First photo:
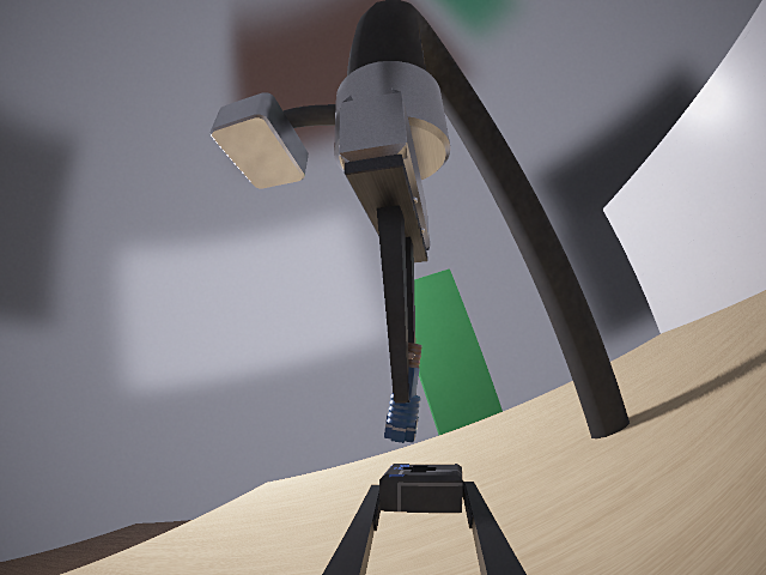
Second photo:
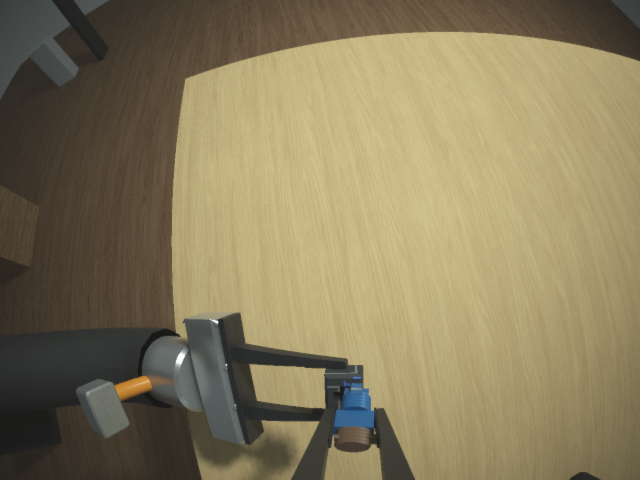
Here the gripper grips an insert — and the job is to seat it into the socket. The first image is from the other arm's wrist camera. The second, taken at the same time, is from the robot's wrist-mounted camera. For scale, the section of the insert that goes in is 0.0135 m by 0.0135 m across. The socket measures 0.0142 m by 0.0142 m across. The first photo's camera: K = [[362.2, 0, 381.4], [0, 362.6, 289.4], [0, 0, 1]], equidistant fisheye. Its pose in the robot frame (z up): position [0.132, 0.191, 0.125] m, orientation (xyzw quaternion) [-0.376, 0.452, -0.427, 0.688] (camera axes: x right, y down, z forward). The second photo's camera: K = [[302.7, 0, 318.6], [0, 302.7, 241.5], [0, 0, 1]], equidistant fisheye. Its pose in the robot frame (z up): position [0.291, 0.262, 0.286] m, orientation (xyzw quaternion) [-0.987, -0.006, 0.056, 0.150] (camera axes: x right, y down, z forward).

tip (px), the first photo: x=399, y=439

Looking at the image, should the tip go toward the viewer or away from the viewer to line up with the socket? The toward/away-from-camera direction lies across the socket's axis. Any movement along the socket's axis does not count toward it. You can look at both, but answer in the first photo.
toward

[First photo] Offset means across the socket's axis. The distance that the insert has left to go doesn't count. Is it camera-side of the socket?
No.
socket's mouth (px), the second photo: x=345, y=396
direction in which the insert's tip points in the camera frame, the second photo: [0.15, -0.16, 0.97]

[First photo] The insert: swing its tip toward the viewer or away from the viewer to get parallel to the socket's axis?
toward
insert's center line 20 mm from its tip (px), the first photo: x=405, y=396
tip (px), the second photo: x=357, y=392
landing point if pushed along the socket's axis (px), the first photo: x=399, y=464
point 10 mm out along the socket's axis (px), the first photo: x=419, y=446
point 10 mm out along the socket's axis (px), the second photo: x=344, y=404
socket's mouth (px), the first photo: x=419, y=468

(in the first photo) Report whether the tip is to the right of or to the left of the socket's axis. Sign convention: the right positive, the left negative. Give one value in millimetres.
-8.7

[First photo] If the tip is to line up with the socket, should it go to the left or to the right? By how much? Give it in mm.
right, 8.7 mm
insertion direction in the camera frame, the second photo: [0.11, -0.01, 0.99]
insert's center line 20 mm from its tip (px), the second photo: x=355, y=414

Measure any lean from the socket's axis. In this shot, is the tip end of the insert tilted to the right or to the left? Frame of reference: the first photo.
It's tilted to the left.
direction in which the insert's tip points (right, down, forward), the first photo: [-0.14, 0.97, -0.18]
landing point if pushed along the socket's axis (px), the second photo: x=356, y=382
